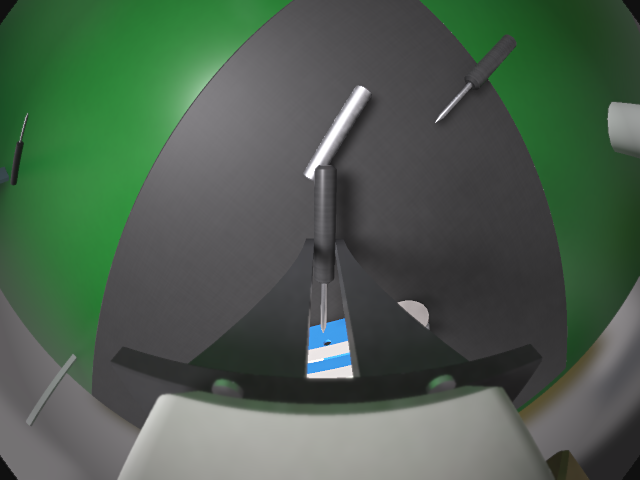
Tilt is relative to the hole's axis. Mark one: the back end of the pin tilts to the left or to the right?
right

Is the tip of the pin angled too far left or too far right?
Too far left

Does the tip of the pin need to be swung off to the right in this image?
Yes.
